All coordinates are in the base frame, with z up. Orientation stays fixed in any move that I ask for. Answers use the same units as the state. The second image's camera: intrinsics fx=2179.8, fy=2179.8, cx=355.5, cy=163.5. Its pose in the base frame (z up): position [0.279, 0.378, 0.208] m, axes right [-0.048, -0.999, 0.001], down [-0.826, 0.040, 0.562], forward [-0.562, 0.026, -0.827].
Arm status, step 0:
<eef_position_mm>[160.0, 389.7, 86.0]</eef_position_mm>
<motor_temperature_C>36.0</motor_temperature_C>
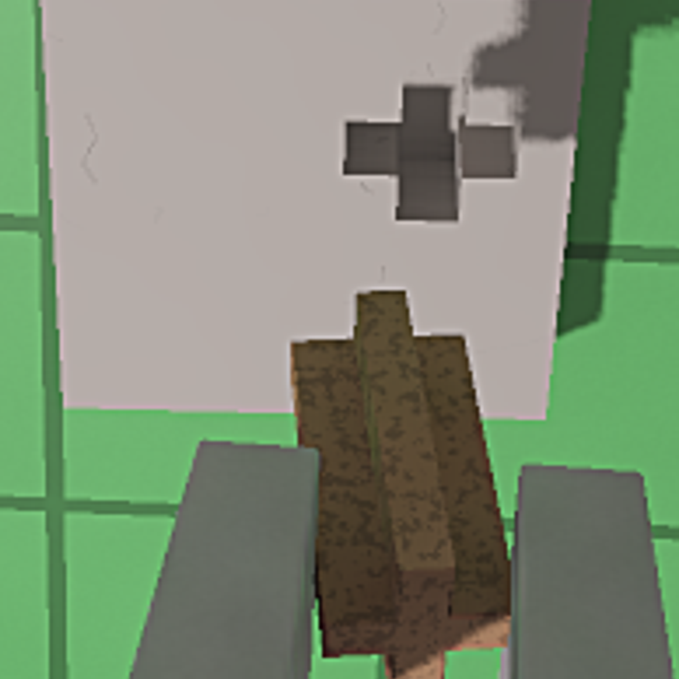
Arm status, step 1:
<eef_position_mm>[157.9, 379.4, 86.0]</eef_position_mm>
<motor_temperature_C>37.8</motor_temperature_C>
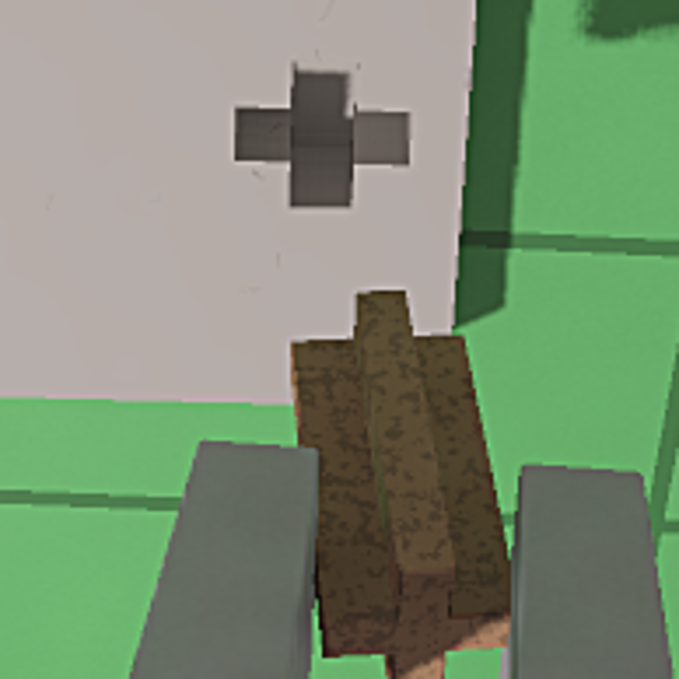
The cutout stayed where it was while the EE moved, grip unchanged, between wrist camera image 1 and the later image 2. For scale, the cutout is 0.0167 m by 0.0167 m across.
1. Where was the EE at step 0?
[160.0, 389.7, 86.0]
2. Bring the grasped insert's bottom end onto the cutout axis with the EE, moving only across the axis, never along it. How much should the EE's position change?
[3.2, 4.7, 0.0]
